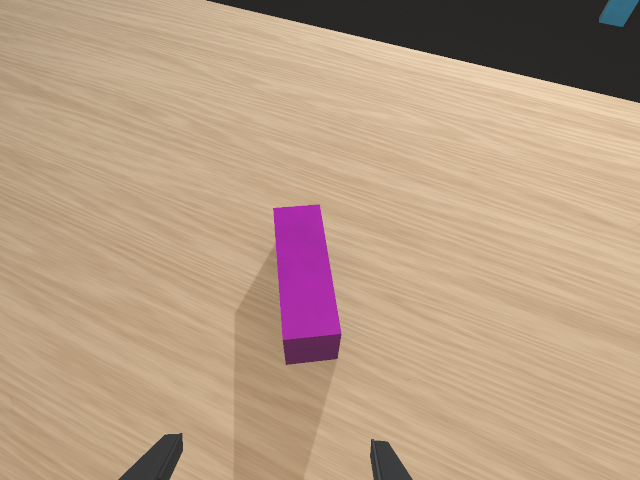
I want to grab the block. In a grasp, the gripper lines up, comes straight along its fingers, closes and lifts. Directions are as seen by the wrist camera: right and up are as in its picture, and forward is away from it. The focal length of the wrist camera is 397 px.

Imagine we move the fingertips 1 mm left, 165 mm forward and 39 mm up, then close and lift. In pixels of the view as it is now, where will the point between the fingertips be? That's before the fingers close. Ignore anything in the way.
[300, 268]

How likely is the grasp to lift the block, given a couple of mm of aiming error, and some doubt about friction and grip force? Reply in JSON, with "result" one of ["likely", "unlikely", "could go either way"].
{"result": "likely"}
